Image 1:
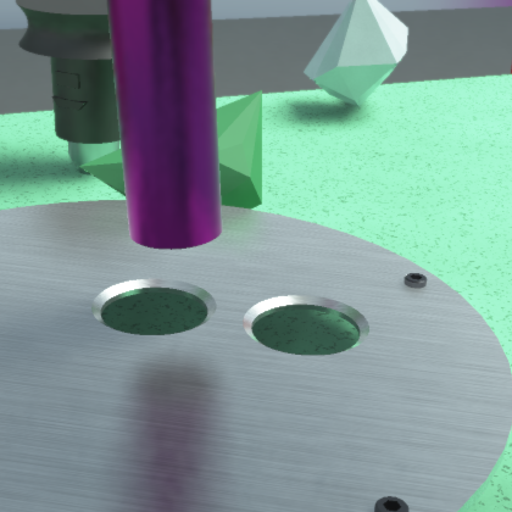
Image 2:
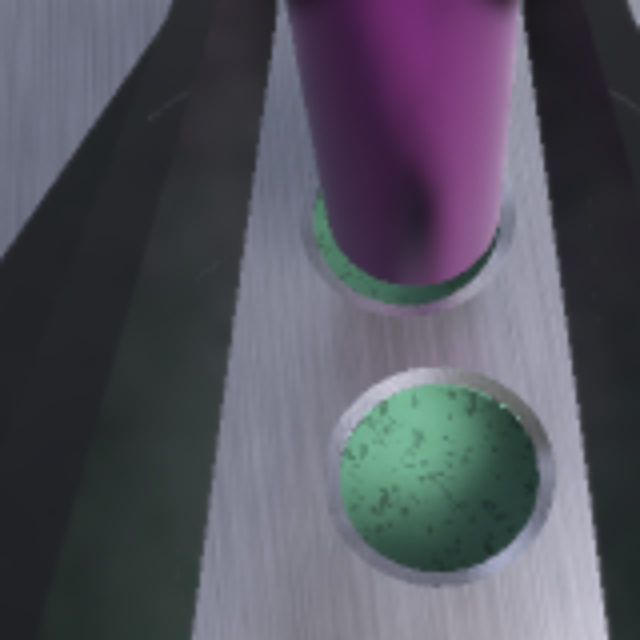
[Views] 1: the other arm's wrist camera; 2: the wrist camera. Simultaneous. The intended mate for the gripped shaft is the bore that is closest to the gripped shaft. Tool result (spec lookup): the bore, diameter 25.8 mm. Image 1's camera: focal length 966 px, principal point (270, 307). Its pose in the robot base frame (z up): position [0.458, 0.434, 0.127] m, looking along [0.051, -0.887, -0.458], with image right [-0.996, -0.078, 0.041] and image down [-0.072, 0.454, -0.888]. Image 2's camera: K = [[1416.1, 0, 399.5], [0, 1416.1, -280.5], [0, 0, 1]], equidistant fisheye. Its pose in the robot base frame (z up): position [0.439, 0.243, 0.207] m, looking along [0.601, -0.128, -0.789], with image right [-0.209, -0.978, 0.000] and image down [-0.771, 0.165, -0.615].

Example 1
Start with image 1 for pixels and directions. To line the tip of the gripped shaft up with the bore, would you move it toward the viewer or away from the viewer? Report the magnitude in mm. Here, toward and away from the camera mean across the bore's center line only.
1.4 mm away
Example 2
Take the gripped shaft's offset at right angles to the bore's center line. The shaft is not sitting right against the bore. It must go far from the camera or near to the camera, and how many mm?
Far from the camera, by 1.4 mm.
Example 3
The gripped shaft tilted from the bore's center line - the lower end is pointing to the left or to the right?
Right
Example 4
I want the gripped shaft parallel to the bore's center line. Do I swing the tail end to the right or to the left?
Right
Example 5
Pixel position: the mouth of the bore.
(154, 305)
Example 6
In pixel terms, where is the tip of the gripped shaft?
(176, 230)
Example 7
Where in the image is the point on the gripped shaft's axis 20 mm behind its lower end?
(169, 146)
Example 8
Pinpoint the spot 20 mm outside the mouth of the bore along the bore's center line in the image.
(153, 228)
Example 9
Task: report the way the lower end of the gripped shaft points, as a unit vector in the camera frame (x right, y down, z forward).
[0.02, 0.88, 0.47]
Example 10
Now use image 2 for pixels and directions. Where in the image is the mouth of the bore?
(406, 213)
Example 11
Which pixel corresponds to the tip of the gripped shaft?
(413, 204)
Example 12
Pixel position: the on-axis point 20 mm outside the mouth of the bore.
(407, 164)
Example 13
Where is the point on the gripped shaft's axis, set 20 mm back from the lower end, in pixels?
(409, 138)
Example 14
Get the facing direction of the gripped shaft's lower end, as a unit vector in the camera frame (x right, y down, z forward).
[0.03, 0.66, 0.75]
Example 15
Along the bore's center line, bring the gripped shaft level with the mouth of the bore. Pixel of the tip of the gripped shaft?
(411, 250)
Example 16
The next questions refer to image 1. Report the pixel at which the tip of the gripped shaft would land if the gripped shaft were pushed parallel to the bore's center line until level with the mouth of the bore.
(176, 308)
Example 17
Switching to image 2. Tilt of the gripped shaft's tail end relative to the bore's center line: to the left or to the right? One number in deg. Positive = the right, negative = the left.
-2
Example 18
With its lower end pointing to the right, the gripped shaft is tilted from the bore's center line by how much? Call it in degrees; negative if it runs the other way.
+2
